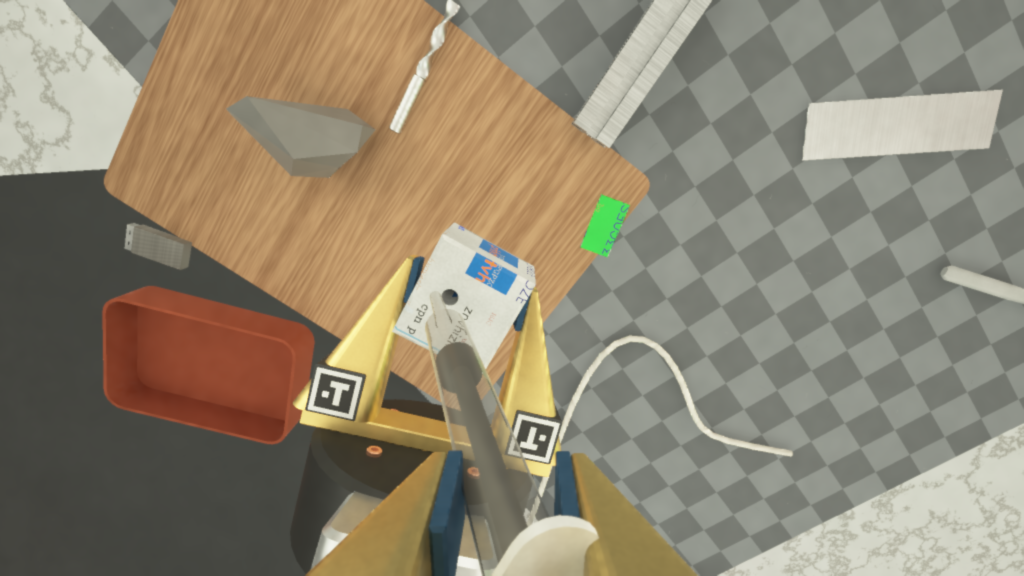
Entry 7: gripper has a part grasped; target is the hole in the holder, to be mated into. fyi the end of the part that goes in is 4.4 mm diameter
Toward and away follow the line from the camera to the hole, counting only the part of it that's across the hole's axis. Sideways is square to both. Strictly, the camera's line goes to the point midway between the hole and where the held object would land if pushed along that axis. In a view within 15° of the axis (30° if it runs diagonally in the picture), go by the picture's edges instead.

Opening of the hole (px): (449, 297)
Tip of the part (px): (435, 296)
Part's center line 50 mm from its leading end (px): (463, 382)
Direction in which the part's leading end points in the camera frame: [-0.28, -0.35, 0.89]
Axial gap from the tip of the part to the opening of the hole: 6 mm
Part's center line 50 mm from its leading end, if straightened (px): (388, 368)
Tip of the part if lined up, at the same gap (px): (447, 302)
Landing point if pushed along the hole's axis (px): (438, 291)

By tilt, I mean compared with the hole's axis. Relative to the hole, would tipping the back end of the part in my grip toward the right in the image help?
No

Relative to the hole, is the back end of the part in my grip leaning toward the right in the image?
Yes
